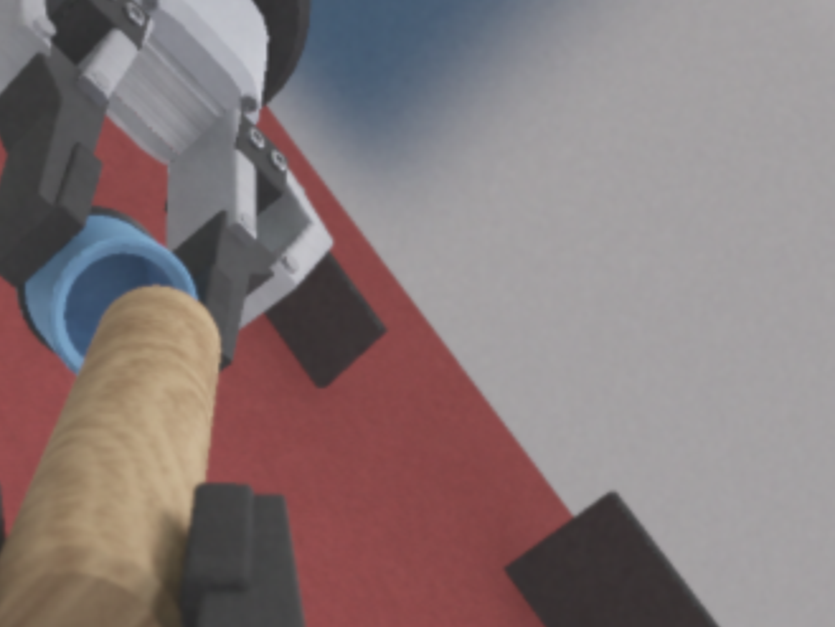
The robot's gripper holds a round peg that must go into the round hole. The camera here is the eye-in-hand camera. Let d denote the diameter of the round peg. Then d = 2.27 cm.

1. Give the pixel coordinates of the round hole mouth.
(125, 316)
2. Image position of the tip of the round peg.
(158, 344)
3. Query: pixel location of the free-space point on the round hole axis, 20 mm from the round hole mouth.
(154, 343)
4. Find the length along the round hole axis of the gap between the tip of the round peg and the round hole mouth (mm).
14.6 mm
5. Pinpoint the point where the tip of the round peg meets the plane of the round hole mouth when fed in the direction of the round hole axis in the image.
(137, 324)
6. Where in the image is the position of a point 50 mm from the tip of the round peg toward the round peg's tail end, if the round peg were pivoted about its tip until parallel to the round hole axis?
(256, 434)
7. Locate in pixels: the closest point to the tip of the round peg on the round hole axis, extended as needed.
(145, 335)
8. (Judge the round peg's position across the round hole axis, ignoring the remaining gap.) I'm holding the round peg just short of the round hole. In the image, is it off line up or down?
down
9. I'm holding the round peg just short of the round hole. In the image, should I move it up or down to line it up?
up
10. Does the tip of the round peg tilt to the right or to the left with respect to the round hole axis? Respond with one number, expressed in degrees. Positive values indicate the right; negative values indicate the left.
22
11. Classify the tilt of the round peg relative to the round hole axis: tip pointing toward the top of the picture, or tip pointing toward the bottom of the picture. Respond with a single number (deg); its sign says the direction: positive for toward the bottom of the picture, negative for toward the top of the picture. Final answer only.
-3
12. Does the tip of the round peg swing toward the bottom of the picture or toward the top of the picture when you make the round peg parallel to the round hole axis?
Down
